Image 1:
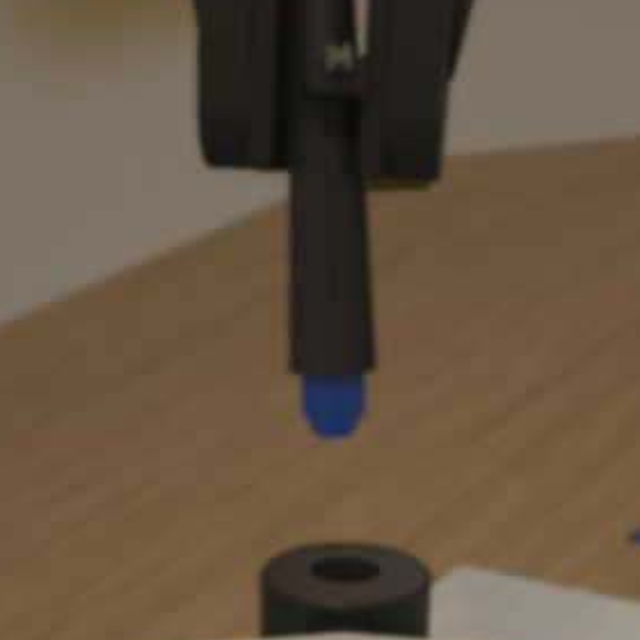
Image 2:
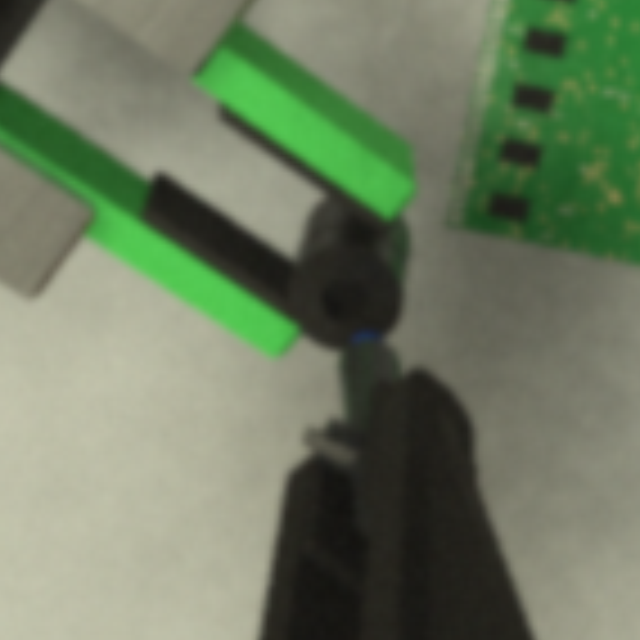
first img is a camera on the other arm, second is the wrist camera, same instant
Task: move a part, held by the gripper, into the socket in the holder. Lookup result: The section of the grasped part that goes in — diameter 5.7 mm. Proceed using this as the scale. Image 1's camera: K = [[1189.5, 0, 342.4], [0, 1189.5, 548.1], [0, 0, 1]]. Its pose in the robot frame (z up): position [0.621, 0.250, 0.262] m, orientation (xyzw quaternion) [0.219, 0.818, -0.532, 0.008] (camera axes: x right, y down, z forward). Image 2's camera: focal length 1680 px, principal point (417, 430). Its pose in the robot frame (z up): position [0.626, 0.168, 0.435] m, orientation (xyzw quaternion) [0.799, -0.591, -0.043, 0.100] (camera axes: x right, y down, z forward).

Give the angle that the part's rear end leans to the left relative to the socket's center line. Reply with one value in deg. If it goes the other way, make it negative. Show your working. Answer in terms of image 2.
Leading end at (367, 346)
10 mm back along its center line: (370, 382)
If it were straight, that would be at (362, 381)
The difference has a component of 8.0 px to the right
At about 8.26 px/mm, that's 8.0 / 8.26 = 1.0 mm
Its rear end leans asin(1.0 / 10) = 6° that way, so its leading end points to the left
So: -6
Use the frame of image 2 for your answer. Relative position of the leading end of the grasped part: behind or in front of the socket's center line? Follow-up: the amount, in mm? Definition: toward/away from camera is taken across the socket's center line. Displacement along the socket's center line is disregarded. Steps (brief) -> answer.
Image 2: leading end at (367, 346), socket at (344, 300)
Image 1: leading end at (334, 434), socket at (345, 569)
Let g be the gap along the axis, d the offset away from image 2's camera, and s the offset to the right in image 2
s ≈ 3.9 mm
In image 2 it looks 5.2 mm out along the axis: 0.4 g + 0.92 d - 0.02 s = 5.2
In image 1 it looks 12.1 mm out along the axis: 0.93 g + 0.18 d + 0.33 s = 12.1
Solving: g = 11.5 mm, d = 0.7 mm
So: Behind, 0.7 mm
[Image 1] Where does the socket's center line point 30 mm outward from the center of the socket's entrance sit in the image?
(352, 225)
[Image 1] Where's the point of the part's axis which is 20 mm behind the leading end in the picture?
(327, 200)
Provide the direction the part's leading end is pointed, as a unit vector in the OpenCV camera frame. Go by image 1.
[0.03, 0.96, 0.27]
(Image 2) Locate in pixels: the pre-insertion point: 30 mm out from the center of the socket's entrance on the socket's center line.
(325, 402)
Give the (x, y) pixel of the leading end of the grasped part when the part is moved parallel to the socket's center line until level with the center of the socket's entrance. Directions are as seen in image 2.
(372, 310)
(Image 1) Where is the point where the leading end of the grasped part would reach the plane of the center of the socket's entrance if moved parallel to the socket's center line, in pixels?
(332, 554)
